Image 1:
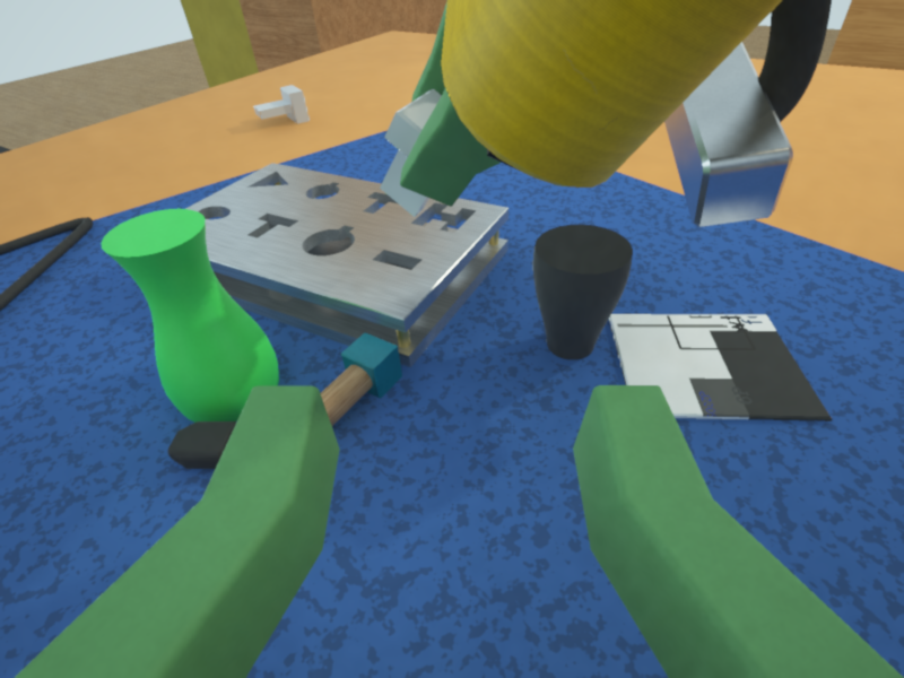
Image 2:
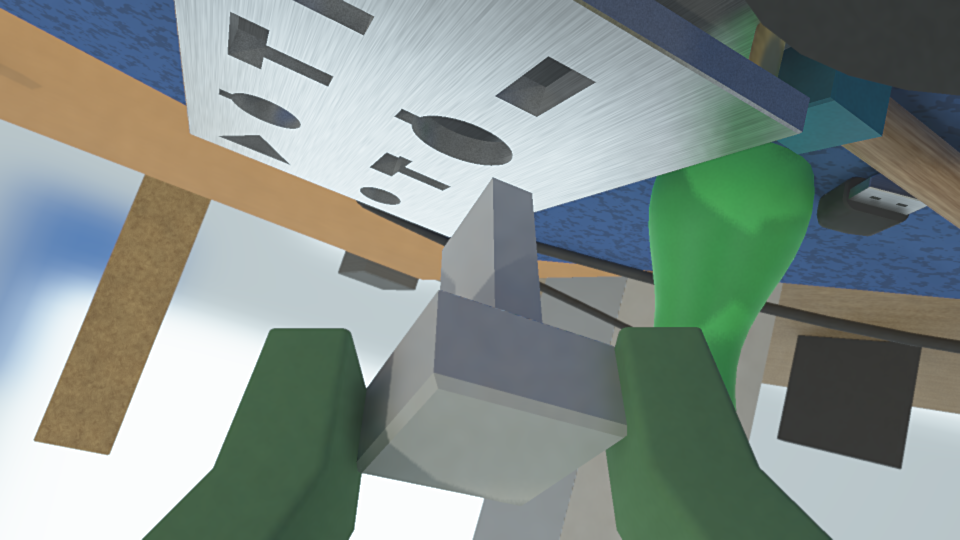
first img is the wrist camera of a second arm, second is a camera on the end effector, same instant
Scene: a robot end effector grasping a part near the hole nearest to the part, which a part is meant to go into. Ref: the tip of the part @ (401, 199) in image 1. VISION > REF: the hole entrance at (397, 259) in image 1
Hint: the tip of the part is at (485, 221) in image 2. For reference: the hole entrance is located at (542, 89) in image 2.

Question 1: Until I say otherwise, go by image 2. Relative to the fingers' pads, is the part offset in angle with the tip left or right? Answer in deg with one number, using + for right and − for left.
0
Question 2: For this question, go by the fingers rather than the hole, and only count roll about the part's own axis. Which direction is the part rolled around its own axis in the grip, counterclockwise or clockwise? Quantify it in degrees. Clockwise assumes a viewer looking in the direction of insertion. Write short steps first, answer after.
Across its tip, its midline runs from (466, 213) to (503, 228)
Square in the fingers, that would run from (463, 221) to (506, 221)
So it's rolled about 28° clockwise
So: 28 degrees clockwise
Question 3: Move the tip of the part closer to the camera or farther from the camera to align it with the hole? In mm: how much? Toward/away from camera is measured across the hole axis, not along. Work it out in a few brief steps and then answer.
Image 2: tip at (485, 221), hole at (542, 89)
Image 1: tip at (401, 199), hole at (397, 259)
Let g be the gap along the axis, d the offset away from image 2's camera, and s the offset to the right in image 2
s ≈ -2.6 mm
In image 2 it looks 21.5 mm out along the axis: 0.89 g + 0.46 d + 0.01 s = 21.5
In image 1 it looks 4.9 mm across the axis (right is positive): -0.96 d - 0.28 s = 4.9
Solving: g = 26.4 mm, d = -4.3 mm
So: 4.3 mm farther
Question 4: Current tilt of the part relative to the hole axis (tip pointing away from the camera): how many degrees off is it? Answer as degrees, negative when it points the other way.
32
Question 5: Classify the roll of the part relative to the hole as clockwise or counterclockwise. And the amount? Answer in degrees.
2 degrees counterclockwise
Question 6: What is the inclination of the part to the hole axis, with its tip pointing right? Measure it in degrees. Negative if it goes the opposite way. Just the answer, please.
-13
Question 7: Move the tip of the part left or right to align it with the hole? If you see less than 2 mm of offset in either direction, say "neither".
Right
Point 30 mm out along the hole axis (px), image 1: (387, 193)
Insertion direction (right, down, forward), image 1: [0.05, 0.76, 0.65]
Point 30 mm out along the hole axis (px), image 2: (492, 252)
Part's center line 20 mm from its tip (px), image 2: (485, 323)
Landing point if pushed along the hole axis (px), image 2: (530, 73)
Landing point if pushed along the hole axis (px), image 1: (408, 256)
